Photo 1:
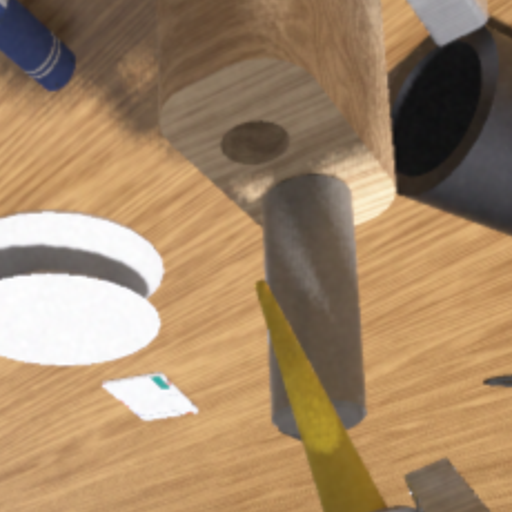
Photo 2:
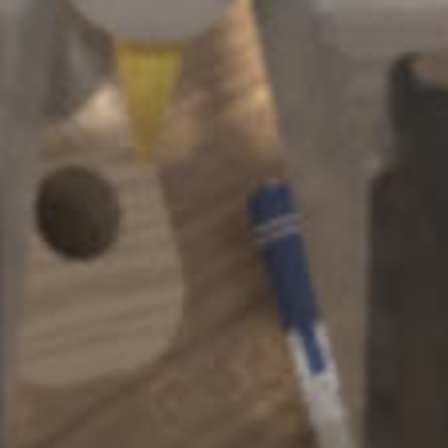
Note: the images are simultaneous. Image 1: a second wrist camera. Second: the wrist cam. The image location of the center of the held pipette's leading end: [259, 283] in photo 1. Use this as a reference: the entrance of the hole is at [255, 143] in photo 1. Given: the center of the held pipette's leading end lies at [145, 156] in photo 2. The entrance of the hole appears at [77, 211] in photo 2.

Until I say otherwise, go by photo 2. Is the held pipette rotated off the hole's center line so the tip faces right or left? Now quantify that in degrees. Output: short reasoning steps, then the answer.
Tip at [145, 156]
30 mm back along its center line: [149, 43]
If it were straight, that would be at [236, 57]
The difference has a component of 82.5 px left
At about 8.86 px/mm, that's 82.5 / 8.86 = 9.3 mm
Its tail end leans asin(9.3 / 30) = 18° that way, so its tip points right
Final answer: right, 18°

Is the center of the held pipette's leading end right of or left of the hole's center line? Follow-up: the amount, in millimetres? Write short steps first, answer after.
Tip at [145, 156], hole at [77, 211]
Gap along the axis ≈ 30.0 mm
Pushed straight in, it lands at [75, 231]
Its miss has a component of 1.7 px left
Scale that way ≈ 6.92 px/mm
Offset = 1.7 / 6.92 = 0.2 mm
Final answer: left, 0.2 mm

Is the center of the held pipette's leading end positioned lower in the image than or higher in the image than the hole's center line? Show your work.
Tip at [145, 156], hole at [77, 211]
Gap along the axis ≈ 30.0 mm
Pushed straight in, it lands at [75, 231]
Its miss has a component of 20.2 px down in the image
Scale that way ≈ 7.53 px/mm
Offset = 20.2 / 7.53 = 2.7 mm
Final answer: lower

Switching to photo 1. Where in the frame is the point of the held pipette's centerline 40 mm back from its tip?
[342, 481]

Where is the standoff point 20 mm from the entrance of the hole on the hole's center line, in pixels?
[259, 240]

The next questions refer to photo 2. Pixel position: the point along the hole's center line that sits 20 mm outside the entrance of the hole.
[122, 162]

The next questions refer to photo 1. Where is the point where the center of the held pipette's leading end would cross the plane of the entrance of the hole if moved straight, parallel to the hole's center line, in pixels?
[253, 134]
